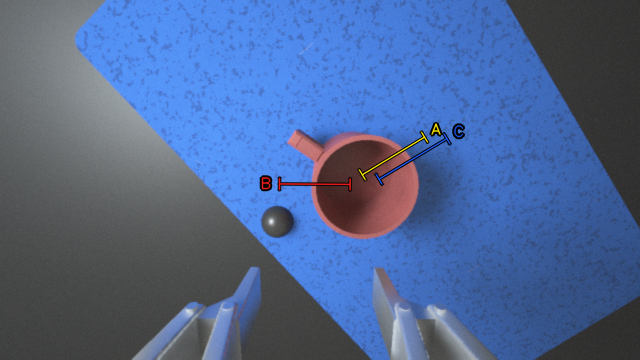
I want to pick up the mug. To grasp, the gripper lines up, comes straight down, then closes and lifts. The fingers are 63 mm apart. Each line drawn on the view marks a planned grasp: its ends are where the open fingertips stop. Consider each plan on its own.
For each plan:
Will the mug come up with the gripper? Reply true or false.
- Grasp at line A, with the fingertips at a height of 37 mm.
true
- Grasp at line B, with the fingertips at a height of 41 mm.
true
